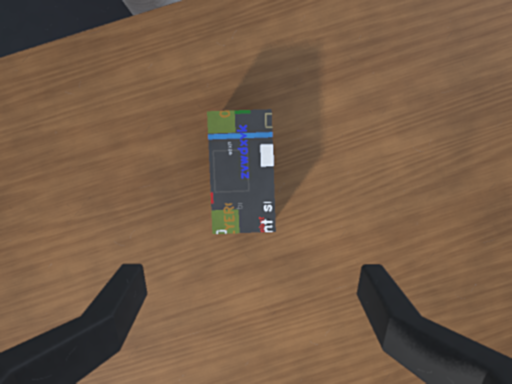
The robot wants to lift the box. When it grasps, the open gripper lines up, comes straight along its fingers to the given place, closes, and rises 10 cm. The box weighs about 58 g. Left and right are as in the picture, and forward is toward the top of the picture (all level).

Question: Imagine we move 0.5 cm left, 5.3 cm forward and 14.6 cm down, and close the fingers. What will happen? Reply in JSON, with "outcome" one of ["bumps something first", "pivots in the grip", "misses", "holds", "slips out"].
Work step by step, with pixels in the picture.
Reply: Open fingertips: [200, 163] and [294, 163]
Their height above the table: 2.3 cm
Way in: clear.
The fingers overlap it by 2.7 cm from their tips.
Width at the pads: 5.1 cm
Once gripped, the pads press on it head-on.
Weight: about 58 g
Center of mass: [242, 172]
The pads can hold that.
Answer: {"outcome": "holds"}
